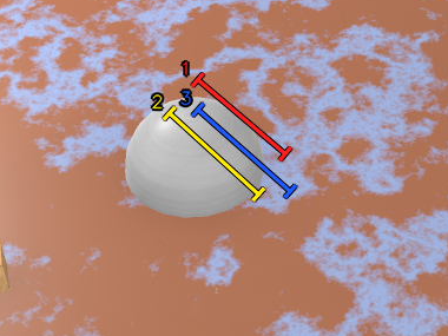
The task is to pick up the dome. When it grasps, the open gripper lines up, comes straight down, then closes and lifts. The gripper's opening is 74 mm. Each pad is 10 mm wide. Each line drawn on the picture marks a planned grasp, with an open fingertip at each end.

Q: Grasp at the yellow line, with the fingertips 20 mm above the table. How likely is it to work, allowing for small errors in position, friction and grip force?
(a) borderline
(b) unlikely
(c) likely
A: b
